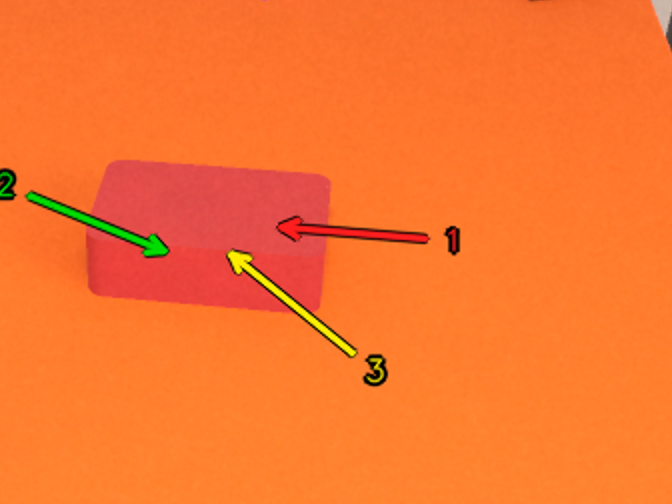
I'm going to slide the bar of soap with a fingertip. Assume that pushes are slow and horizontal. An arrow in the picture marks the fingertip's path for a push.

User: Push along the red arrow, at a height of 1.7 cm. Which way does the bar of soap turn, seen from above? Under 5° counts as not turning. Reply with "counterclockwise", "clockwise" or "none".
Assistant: none
